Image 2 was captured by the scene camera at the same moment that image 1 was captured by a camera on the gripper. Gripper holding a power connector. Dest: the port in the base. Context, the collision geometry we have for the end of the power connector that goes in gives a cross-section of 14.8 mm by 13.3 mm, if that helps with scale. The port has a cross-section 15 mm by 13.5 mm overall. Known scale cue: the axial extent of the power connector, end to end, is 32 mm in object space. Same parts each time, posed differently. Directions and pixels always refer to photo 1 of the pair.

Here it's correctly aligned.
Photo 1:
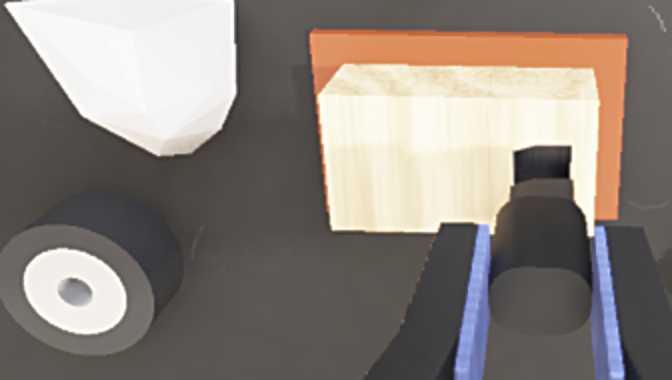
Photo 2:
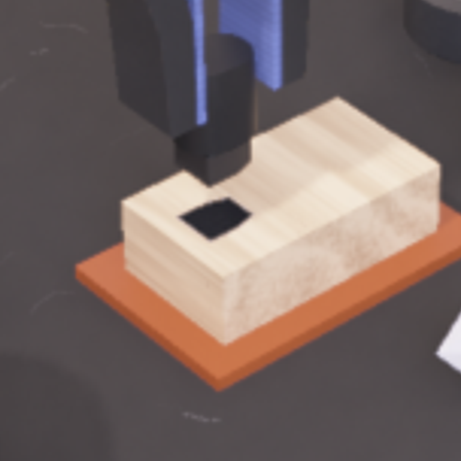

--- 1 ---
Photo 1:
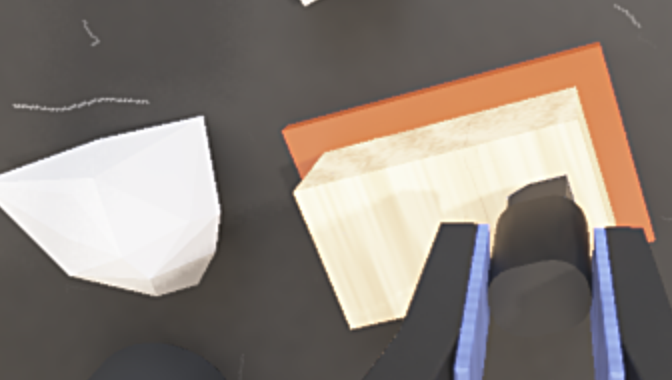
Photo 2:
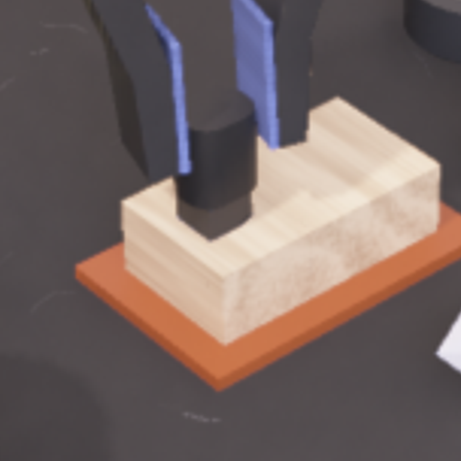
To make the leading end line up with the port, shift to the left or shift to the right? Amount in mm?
0.0 mm
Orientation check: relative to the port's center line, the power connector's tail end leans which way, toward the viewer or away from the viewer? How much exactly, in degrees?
0 deg
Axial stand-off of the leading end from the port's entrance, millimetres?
0.1 mm

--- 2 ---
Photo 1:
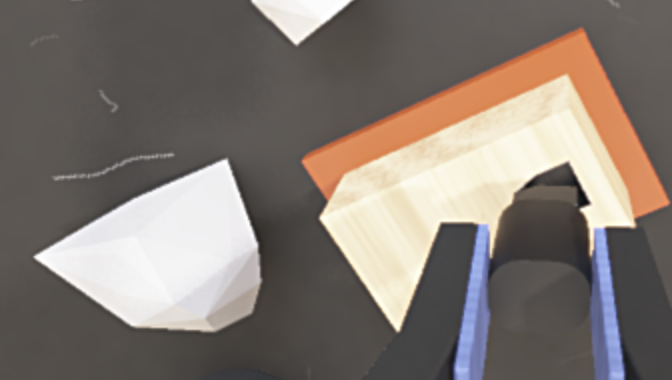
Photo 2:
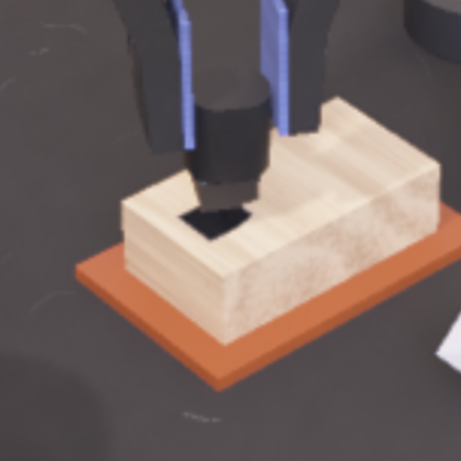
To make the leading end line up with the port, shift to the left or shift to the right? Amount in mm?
2.0 mm right
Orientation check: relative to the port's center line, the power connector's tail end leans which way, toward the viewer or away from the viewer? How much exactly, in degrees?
5 deg toward
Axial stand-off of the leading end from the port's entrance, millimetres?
8.1 mm

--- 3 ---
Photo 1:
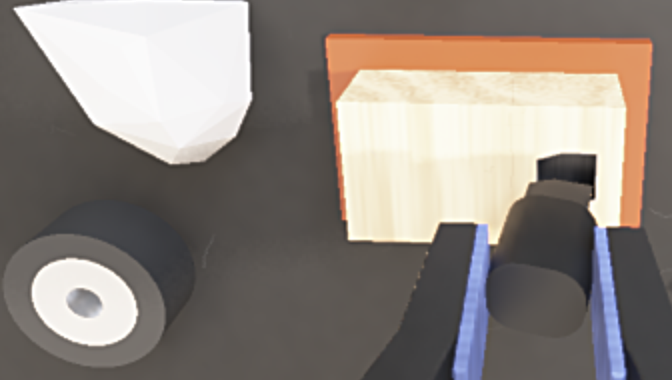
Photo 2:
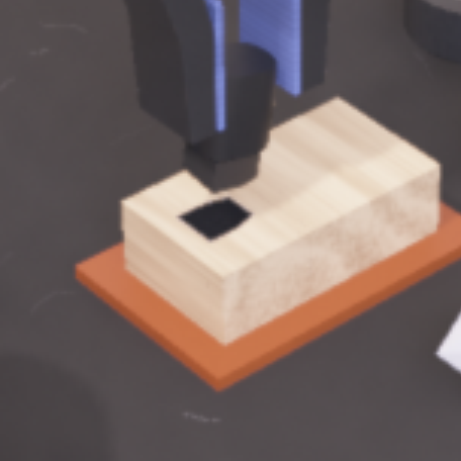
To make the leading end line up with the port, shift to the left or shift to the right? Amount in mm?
2.3 mm right
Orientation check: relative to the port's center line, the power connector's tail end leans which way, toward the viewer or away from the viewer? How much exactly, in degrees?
1 deg toward
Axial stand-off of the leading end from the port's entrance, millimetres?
11.4 mm
